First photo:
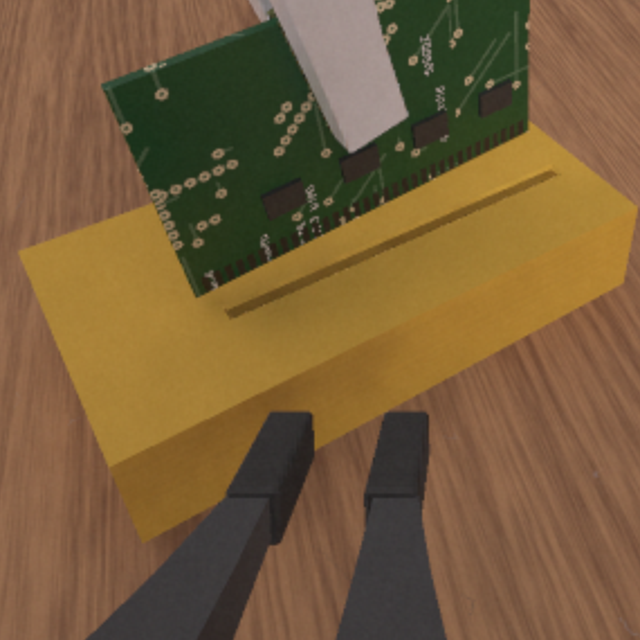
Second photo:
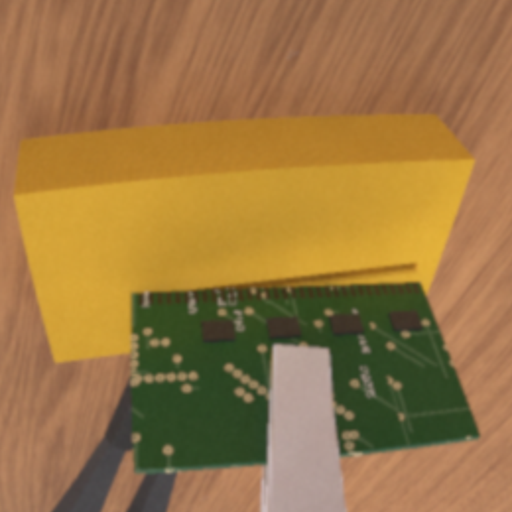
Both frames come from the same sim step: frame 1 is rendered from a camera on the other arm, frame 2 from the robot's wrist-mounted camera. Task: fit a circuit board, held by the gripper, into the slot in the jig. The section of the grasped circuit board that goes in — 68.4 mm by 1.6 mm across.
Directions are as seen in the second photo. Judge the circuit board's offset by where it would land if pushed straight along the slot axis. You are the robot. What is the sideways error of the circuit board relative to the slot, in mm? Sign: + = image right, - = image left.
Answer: -2.6 mm
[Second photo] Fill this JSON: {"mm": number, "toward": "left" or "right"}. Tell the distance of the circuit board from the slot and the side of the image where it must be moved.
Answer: {"mm": 2.6, "toward": "right"}
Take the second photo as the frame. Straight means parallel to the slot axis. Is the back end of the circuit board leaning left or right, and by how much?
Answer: Left, 7°
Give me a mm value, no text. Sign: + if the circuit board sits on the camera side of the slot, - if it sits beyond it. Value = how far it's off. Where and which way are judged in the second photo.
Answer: 5.6
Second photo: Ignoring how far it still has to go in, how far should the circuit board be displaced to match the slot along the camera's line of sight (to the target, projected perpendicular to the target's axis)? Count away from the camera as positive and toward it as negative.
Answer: +5.6 mm
